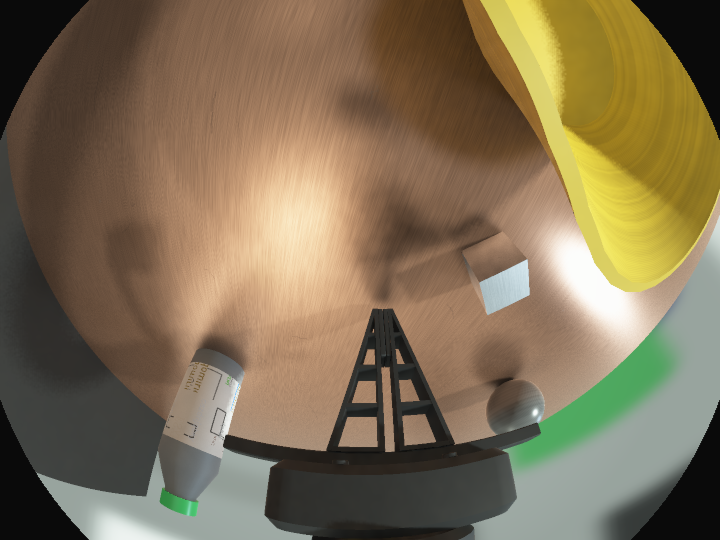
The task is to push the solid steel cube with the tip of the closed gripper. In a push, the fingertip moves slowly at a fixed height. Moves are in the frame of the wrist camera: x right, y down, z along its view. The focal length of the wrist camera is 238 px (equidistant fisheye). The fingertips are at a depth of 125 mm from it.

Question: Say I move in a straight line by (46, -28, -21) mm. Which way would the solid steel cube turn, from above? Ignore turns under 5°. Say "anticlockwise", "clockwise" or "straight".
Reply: clockwise

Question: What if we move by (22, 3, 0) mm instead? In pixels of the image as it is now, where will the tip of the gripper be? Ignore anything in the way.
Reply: (422, 320)

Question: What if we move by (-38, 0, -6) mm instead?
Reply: (309, 317)

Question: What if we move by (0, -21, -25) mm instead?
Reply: (387, 277)

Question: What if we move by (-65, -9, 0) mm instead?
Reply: (264, 298)
